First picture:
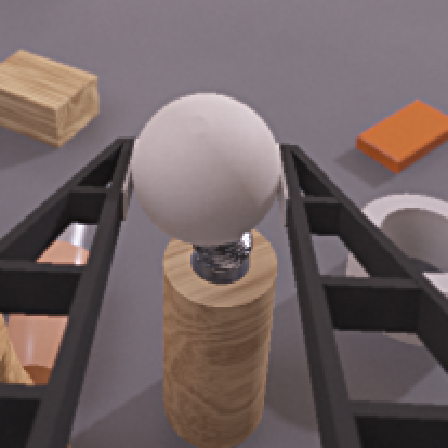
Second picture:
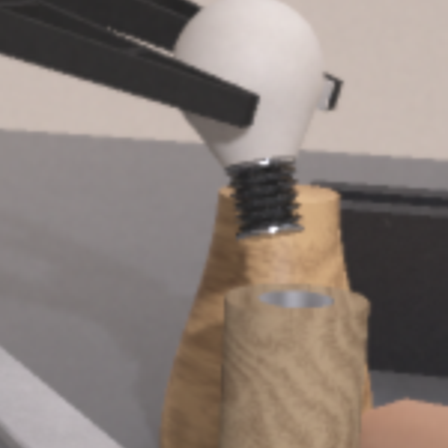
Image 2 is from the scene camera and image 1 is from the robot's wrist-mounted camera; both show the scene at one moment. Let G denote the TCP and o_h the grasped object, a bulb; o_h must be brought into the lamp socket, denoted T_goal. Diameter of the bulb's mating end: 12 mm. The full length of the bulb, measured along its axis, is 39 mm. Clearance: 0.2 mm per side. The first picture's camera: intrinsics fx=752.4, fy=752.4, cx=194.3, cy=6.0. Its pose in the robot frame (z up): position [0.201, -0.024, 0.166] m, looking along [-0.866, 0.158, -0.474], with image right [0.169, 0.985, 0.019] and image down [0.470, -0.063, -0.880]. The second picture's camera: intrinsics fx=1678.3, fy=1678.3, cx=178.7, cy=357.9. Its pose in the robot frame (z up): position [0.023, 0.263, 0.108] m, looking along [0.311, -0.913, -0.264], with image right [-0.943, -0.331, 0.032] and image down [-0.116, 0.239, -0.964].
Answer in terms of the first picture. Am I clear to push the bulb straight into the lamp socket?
Not yet. Swing the bulb's back end 7.7° to the right and 17.0° away from the viewer, pivoting on its leading end. Shift the bulb 5.2 mm away from the viewer. Then guide it straight in.
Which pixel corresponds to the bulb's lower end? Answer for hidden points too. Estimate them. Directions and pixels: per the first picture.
(223, 244)
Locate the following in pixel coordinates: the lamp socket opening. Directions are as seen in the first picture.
(220, 260)
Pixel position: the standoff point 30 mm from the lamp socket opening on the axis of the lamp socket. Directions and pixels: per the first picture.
(225, 146)
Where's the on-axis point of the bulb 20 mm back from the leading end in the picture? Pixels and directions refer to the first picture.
(211, 190)
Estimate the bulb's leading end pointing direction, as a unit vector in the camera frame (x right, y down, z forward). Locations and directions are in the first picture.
[0.14, 0.70, 0.70]
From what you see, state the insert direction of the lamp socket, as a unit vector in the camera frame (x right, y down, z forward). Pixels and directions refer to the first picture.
[-0.02, 0.88, 0.47]
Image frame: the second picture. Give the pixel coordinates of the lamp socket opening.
(296, 299)
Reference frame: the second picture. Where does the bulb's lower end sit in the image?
(270, 236)
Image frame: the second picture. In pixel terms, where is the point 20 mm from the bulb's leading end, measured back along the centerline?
(253, 115)
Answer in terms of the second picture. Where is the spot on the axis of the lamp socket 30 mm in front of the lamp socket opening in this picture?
(306, 115)
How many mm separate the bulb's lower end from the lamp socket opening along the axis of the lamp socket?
9.9 mm
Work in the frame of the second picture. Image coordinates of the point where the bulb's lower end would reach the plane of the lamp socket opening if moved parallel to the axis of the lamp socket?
(267, 294)
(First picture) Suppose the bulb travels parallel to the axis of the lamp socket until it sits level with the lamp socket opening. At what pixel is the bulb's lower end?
(221, 280)
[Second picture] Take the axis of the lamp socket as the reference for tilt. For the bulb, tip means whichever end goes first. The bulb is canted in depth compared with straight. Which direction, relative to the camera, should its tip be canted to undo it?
Away from the camera
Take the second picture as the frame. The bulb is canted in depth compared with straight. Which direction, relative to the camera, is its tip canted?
Toward the camera
